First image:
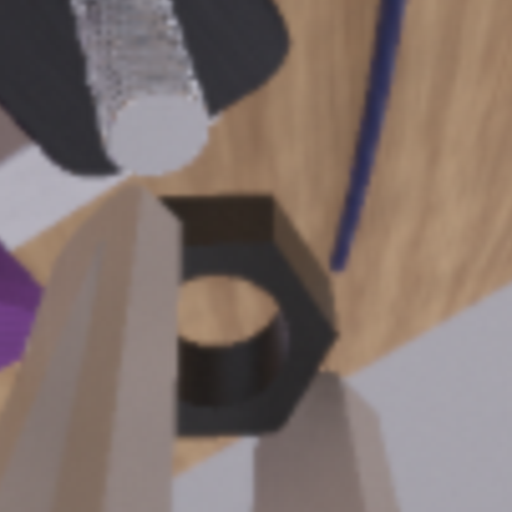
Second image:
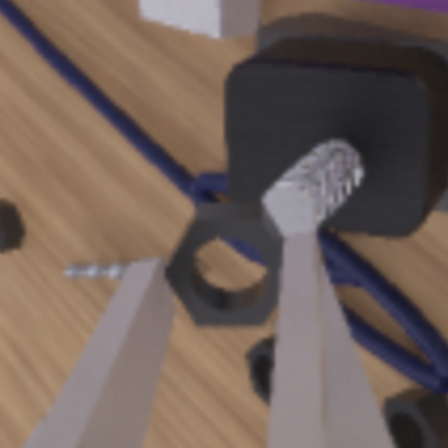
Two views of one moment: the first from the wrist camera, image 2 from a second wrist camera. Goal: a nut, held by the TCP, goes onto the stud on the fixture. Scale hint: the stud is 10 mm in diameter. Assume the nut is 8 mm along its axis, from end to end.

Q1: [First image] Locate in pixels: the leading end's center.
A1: [217, 284]
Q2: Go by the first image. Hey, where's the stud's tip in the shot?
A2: [158, 135]
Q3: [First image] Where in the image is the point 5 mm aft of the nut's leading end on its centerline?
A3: [216, 317]
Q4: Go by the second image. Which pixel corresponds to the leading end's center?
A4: [232, 255]
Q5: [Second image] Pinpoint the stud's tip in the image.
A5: [289, 213]
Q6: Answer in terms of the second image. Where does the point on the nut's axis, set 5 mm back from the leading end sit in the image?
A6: [230, 266]
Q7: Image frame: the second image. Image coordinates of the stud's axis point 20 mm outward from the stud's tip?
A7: [241, 259]
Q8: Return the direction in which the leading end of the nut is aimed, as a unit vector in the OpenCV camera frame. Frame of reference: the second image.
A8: [0.00, -0.35, 0.93]
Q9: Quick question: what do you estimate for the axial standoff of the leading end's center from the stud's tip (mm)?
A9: 17.8
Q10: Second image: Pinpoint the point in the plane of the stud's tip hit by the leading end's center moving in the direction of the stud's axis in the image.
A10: [275, 214]
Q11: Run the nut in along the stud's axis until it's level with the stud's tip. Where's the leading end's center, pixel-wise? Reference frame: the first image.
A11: [176, 148]
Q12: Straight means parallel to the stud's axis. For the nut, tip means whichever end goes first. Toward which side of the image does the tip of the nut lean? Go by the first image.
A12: Right
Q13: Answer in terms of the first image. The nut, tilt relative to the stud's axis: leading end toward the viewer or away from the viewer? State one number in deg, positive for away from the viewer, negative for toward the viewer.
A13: 17
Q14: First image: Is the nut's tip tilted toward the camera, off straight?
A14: No.
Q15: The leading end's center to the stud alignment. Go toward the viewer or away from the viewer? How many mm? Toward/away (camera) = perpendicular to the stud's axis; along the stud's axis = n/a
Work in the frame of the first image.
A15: 2.1 mm toward
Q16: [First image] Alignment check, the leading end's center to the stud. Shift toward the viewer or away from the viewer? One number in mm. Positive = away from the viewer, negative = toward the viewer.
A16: -2.1
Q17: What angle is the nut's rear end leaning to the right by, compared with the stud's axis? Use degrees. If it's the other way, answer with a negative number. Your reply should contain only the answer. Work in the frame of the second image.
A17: 19
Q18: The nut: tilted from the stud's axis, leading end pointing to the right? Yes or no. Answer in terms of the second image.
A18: No
